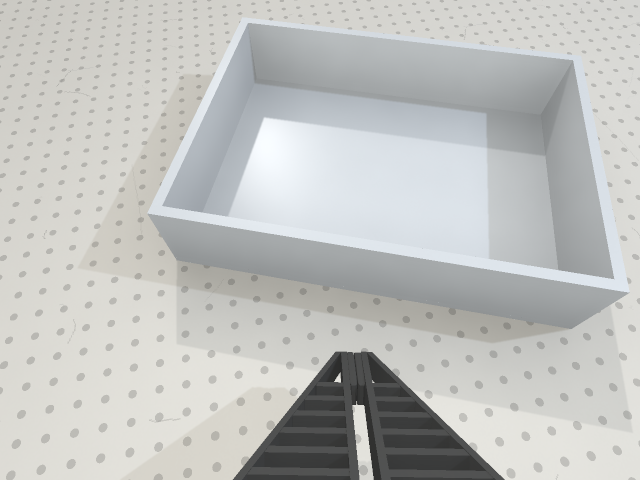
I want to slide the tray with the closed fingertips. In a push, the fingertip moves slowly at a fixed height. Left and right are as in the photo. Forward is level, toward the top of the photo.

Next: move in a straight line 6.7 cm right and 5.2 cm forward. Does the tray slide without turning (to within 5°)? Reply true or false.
false

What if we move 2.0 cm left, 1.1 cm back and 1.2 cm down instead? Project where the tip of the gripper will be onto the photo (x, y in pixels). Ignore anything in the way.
[290, 406]

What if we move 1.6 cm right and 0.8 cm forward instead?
[401, 337]
